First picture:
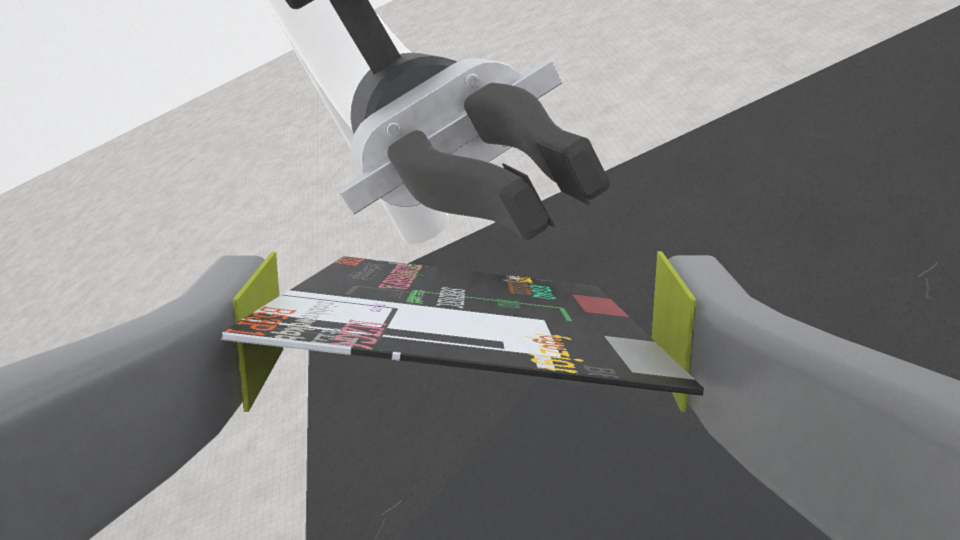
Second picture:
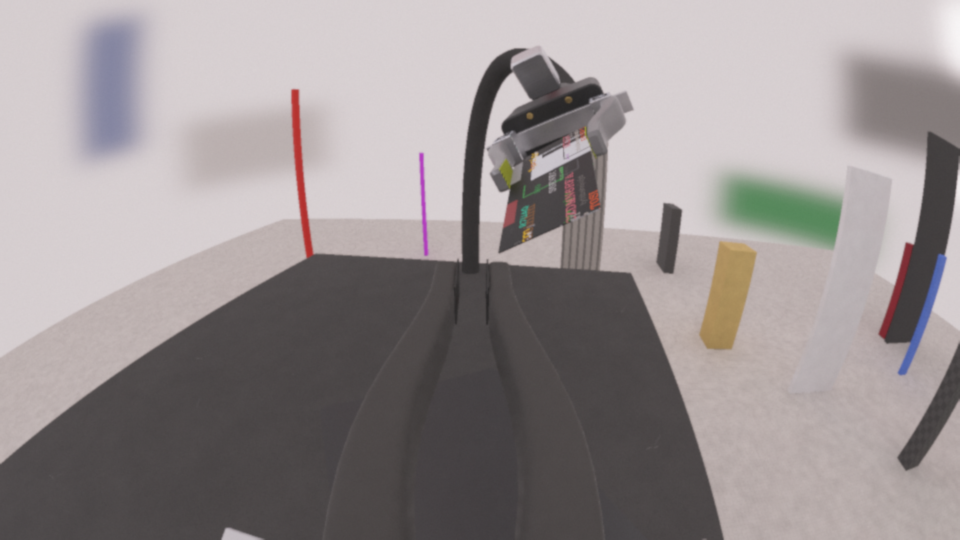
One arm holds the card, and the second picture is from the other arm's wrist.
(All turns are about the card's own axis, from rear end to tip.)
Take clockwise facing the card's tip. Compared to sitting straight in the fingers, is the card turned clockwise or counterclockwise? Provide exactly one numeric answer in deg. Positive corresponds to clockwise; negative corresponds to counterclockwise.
-7
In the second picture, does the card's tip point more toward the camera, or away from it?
toward
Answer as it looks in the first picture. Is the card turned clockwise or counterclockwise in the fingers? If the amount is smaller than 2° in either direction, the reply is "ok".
clockwise
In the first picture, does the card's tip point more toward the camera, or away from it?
away
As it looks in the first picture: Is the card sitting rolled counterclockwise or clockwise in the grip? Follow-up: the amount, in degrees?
clockwise, 7°
